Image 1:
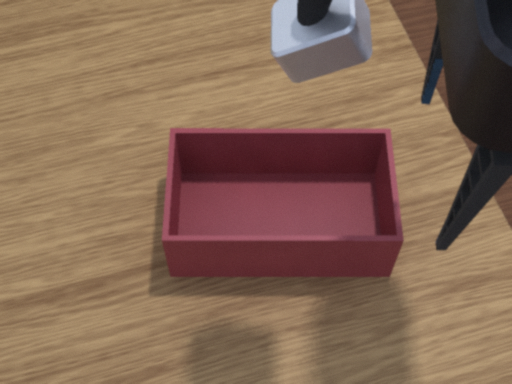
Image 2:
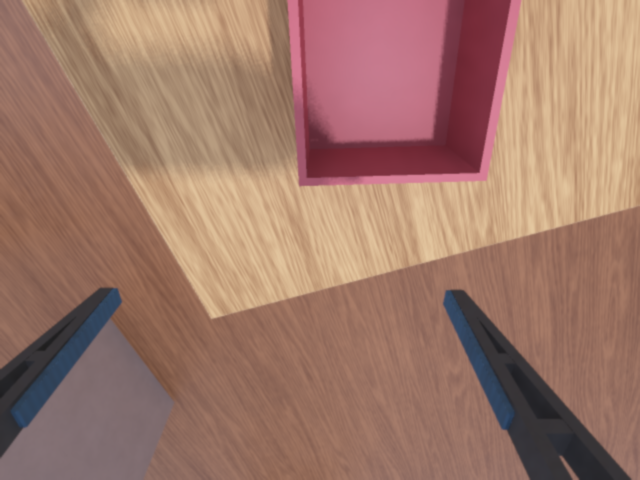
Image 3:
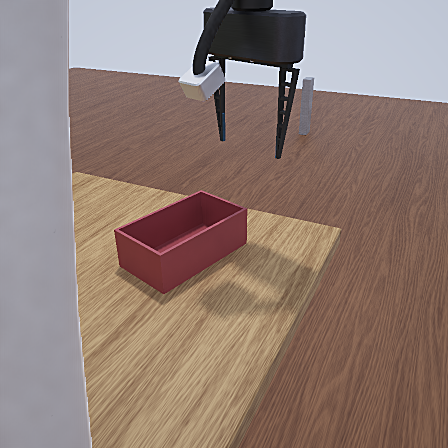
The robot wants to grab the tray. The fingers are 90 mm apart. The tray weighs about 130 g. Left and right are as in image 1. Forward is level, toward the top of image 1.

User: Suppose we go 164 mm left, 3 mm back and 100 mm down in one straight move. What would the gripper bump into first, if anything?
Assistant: The tray
